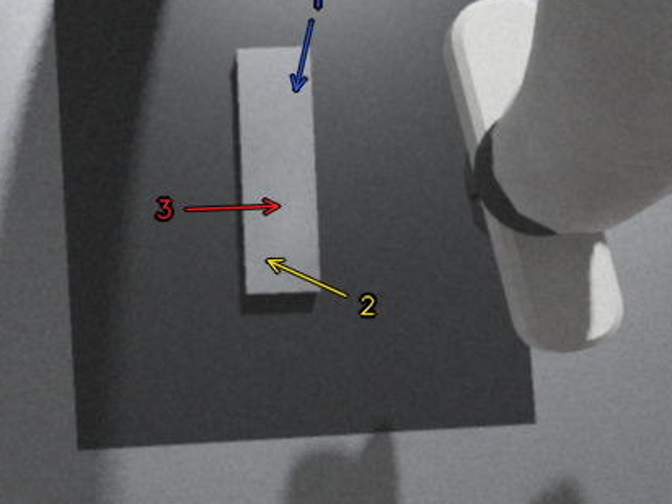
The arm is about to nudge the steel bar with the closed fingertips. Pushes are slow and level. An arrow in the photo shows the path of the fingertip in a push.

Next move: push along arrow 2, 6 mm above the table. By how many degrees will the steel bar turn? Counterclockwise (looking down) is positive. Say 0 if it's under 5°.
-23
